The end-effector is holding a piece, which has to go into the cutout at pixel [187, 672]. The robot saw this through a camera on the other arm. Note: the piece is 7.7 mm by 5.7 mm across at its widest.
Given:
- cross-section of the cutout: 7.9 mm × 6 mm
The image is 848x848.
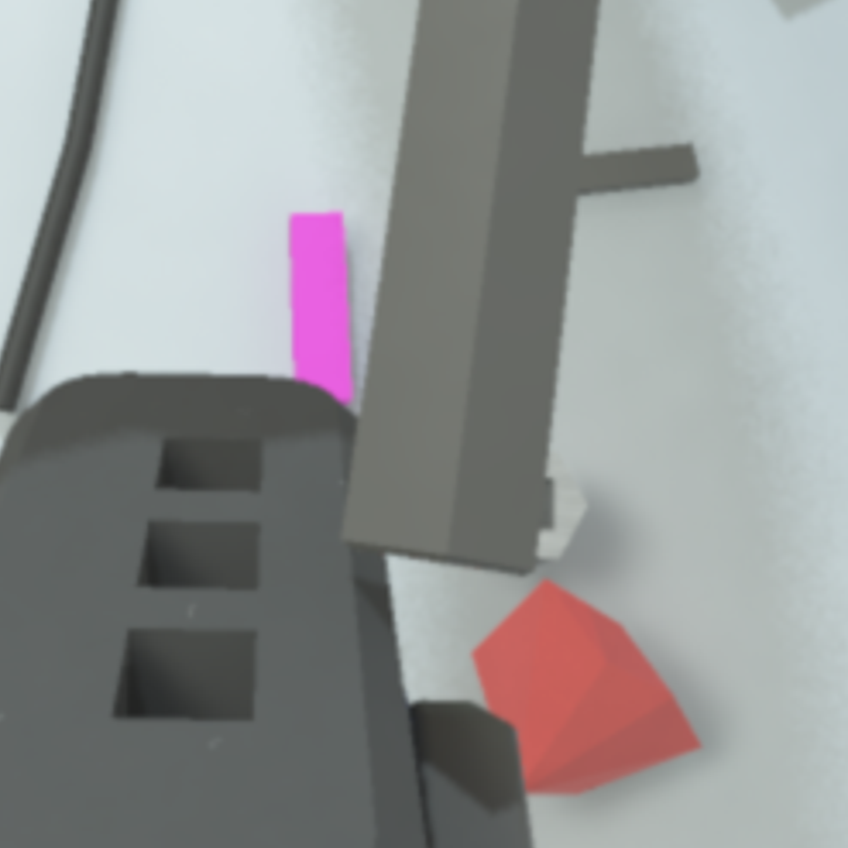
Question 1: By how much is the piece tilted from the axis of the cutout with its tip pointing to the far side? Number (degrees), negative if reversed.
-25
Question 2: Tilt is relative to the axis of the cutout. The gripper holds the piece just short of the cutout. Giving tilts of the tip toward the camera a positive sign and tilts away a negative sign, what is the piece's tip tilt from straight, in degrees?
+25°
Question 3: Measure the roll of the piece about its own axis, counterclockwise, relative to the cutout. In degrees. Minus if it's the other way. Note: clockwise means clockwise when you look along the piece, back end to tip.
+35
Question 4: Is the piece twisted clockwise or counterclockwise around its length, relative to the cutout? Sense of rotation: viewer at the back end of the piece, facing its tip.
Counterclockwise
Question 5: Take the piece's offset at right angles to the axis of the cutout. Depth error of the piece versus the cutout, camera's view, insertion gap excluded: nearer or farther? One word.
farther
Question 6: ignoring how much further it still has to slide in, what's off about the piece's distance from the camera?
it's too far
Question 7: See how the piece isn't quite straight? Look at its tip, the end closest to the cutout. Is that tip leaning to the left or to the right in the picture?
Left
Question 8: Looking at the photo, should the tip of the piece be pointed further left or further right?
It should be pointed further right.
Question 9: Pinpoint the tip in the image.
(435, 562)
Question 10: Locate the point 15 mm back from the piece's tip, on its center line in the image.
(475, 257)
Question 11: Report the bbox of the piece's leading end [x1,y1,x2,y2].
[339, 546, 534, 578]
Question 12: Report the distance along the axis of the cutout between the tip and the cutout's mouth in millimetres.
2.0 mm
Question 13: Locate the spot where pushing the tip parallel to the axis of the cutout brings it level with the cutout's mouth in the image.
(434, 600)
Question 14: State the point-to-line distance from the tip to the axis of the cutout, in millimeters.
13.7
